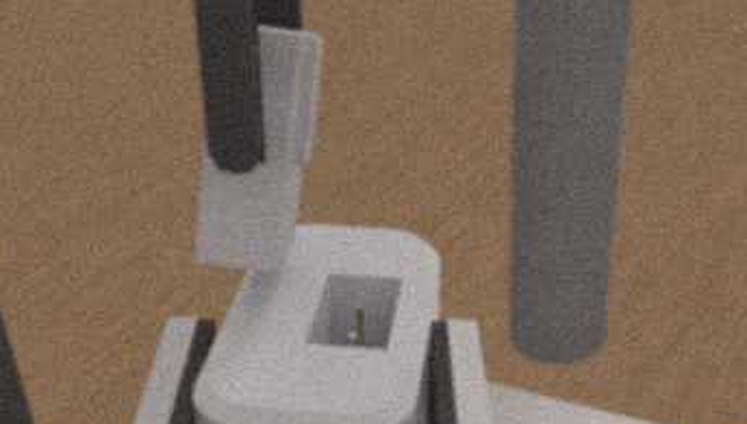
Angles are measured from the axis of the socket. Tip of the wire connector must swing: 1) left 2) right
2
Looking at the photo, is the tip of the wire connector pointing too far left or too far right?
It's pointing too far left.
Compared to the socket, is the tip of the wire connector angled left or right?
Left.
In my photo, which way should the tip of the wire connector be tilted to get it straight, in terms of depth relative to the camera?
Away from the camera
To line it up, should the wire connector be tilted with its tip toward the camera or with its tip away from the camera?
Tilt it 16° with its tip away from the camera.
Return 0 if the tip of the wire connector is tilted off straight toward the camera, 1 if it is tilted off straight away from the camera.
0
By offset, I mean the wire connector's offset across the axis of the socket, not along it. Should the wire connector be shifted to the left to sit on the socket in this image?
No
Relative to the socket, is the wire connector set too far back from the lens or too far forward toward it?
Too far back from the lens, 6 mm.
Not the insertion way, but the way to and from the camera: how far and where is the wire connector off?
6 mm too far from the camera
